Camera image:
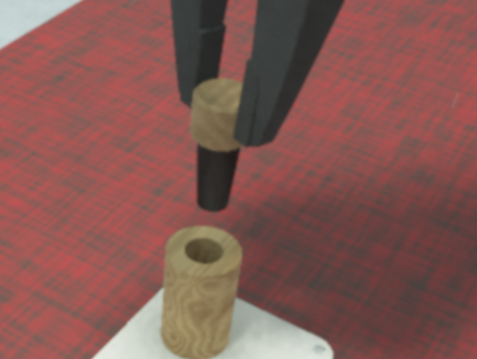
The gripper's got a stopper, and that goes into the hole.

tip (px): [212, 202]
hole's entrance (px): [203, 250]
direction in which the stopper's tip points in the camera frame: [0.00, 0.74, 0.67]
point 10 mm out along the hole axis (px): [206, 226]
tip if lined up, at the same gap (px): [209, 201]
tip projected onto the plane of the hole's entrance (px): [206, 251]
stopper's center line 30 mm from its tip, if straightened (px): [222, 117]

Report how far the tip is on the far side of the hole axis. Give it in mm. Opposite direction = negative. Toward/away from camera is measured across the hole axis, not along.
0

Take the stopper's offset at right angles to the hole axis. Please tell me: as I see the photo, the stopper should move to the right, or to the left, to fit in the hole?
To the left

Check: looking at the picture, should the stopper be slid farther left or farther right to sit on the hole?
Farther left
